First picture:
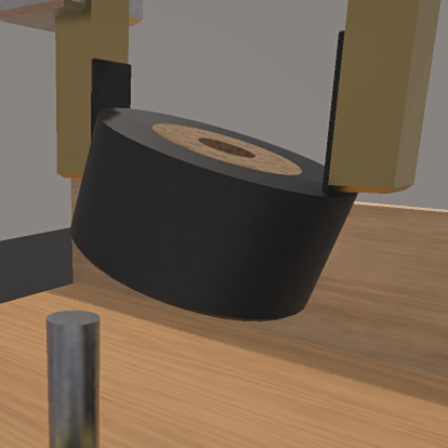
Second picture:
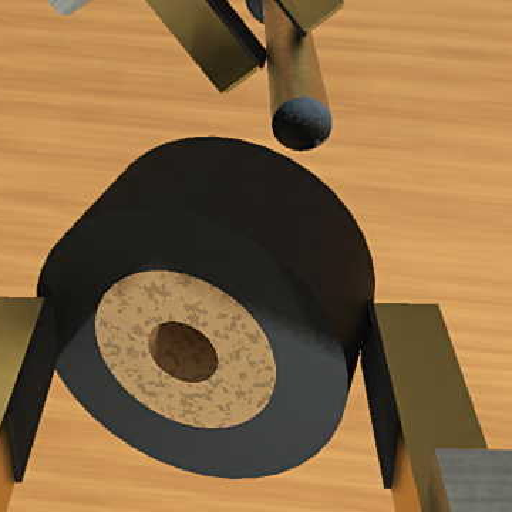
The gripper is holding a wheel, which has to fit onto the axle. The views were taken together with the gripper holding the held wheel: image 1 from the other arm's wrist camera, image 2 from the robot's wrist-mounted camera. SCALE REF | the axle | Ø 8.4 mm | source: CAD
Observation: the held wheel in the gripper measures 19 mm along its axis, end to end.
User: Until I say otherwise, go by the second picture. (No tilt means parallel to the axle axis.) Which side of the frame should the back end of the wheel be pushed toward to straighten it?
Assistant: Right
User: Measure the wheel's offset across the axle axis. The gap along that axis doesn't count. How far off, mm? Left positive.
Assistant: 10.5 mm
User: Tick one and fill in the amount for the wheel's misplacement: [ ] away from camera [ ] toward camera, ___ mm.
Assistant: Away from camera, 17.2 mm
